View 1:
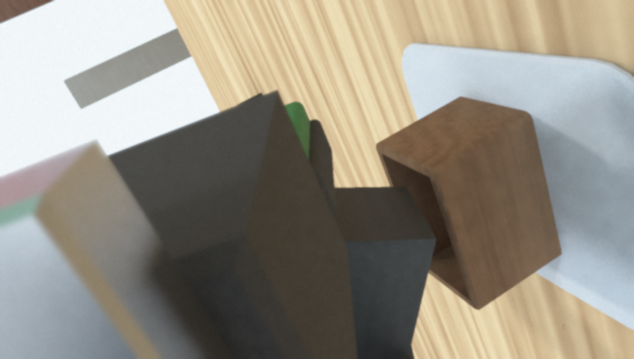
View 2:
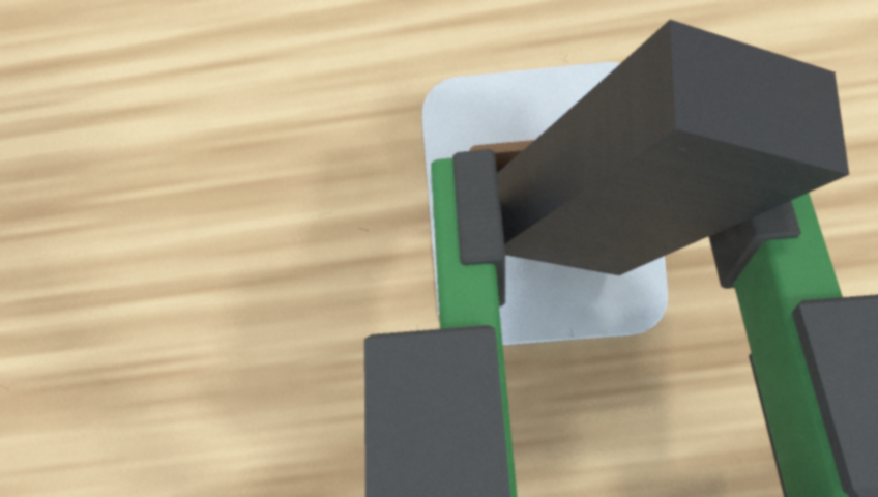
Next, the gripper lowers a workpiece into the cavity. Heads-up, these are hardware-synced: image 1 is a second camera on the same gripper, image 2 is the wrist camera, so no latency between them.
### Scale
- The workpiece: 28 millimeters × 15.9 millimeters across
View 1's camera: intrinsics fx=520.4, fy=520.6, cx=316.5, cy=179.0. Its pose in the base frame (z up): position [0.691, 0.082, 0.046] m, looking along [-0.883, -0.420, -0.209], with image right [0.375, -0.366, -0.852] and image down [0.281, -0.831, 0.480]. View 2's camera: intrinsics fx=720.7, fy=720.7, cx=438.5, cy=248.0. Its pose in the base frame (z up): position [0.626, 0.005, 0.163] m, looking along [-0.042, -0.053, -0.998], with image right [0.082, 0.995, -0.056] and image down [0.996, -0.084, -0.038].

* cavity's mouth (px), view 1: (425, 226)
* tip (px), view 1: (407, 273)
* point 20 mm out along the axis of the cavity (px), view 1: (342, 277)
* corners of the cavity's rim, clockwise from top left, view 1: (381, 153), (429, 177), (470, 301), (421, 263)
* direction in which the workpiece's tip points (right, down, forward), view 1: [0.99, -0.01, 0.17]
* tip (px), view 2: (557, 226)
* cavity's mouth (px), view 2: (552, 189)
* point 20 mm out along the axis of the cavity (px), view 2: (563, 176)
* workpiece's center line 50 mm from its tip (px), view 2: (741, 110)
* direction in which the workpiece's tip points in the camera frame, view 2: [-0.35, 0.29, 0.89]
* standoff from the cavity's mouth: 10 mm
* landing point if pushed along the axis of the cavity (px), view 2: (552, 229)
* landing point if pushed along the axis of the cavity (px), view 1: (451, 245)
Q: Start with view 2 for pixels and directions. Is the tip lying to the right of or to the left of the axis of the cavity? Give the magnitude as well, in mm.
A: 0 mm
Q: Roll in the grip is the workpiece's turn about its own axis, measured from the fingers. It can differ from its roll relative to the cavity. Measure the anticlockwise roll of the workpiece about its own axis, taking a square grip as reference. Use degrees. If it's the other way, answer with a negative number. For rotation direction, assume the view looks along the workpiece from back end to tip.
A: -7.6
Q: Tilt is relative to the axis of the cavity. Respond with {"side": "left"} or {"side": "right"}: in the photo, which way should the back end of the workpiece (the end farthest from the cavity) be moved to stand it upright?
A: {"side": "left"}
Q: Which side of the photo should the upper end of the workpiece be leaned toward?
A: The left.
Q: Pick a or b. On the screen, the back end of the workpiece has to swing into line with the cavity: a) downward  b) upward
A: a
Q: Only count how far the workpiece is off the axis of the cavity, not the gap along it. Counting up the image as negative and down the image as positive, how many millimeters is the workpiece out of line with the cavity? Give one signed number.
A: +9 mm
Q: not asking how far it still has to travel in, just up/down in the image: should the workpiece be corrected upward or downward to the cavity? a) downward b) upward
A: b
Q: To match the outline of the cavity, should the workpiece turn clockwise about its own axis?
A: no
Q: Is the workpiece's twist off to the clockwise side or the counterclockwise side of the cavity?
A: clockwise
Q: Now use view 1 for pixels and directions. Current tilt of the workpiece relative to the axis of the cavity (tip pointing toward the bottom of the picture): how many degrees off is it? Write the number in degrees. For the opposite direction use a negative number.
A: 27.8
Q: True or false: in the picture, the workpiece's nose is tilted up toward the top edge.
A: False
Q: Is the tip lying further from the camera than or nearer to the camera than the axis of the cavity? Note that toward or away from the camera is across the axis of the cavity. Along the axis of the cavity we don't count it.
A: nearer
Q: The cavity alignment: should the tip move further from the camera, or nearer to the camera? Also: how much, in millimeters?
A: further, 6 mm
